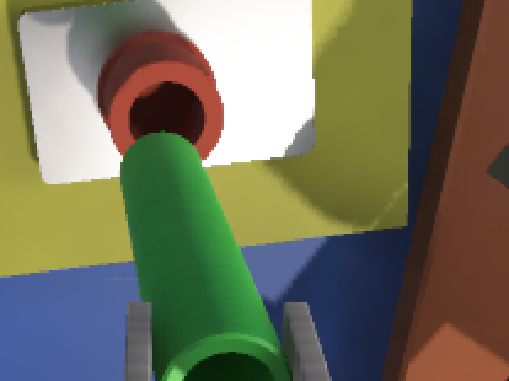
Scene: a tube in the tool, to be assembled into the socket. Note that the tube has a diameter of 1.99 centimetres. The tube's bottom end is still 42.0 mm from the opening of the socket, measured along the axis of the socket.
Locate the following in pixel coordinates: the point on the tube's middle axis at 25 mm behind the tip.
[171, 208]

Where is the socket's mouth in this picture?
[167, 120]

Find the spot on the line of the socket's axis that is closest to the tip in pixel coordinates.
[184, 166]

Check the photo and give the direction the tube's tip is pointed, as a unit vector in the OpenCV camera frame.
[-0.08, -0.43, 0.90]

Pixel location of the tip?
[161, 172]

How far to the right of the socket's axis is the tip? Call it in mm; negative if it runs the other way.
-5.8

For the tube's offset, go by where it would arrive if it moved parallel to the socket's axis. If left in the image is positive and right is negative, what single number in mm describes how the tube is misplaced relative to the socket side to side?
+5.8 mm

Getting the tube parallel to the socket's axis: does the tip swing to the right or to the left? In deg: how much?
0°

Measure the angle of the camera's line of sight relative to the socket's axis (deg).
16

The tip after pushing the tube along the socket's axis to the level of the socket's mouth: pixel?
[146, 125]
